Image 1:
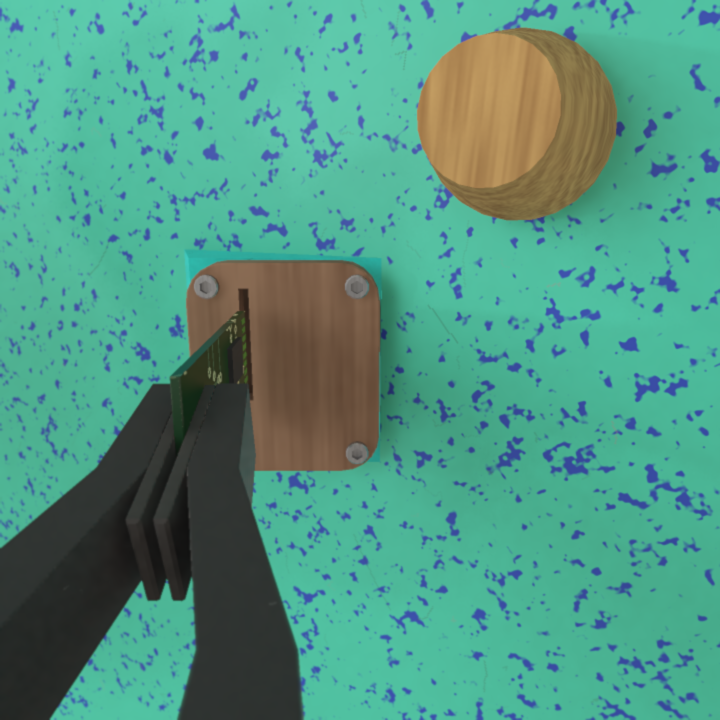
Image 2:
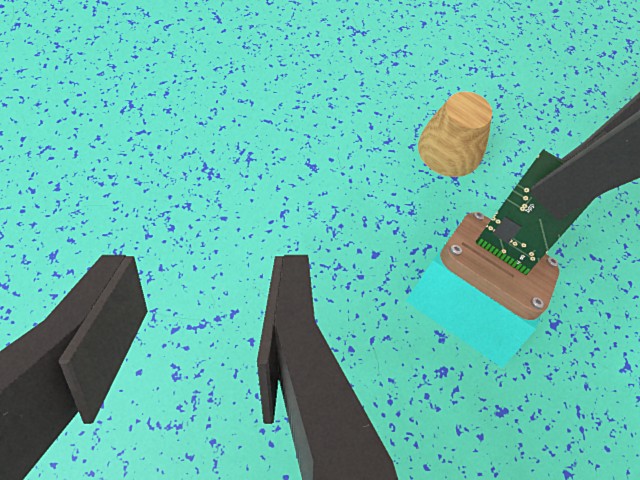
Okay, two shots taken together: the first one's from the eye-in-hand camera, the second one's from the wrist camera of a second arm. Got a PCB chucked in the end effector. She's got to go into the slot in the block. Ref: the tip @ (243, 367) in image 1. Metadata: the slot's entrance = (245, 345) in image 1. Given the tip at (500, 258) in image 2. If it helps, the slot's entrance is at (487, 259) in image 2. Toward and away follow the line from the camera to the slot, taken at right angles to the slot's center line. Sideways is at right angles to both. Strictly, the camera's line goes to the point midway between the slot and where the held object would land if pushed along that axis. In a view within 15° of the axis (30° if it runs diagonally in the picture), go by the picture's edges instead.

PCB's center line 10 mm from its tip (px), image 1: (235, 379)
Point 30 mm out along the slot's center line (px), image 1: (219, 381)
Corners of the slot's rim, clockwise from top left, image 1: (238, 288), (248, 288), (253, 400), (243, 400)
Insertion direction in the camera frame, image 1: [0.00, -0.26, 0.97]
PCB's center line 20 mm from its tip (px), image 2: (524, 228)
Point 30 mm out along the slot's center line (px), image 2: (523, 214)
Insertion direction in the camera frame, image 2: [-0.29, 0.68, 0.67]
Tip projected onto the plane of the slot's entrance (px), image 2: (495, 264)
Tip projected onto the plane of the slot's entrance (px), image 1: (247, 362)
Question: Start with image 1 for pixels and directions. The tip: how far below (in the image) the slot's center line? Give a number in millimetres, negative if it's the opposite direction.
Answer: 4.1
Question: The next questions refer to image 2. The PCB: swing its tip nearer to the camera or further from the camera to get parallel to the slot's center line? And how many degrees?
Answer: 0°
